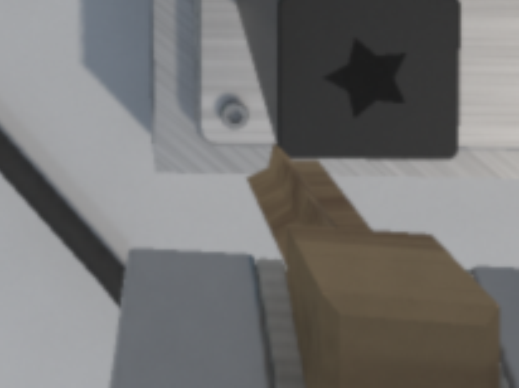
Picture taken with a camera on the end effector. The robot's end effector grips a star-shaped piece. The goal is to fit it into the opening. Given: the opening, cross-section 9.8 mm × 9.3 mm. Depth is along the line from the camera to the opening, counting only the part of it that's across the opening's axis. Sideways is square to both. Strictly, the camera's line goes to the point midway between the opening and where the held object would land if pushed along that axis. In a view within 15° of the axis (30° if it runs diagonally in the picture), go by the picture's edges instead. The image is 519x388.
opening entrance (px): x=368, y=78
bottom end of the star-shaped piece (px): x=285, y=180
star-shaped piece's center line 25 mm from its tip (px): x=311, y=224
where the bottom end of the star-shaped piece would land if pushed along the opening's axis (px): x=268, y=122
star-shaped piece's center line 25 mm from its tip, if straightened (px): x=321, y=306

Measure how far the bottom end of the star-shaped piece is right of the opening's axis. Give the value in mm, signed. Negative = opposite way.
-12

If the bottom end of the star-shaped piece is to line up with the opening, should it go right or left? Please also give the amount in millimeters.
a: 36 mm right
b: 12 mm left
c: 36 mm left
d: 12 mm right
d

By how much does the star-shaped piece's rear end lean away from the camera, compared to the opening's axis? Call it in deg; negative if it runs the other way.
-16.7

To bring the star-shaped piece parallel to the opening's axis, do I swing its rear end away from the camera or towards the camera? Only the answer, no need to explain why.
away

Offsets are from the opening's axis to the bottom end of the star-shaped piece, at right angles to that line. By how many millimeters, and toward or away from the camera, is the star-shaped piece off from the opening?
2 mm away from the camera.
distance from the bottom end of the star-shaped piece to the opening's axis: 12 mm
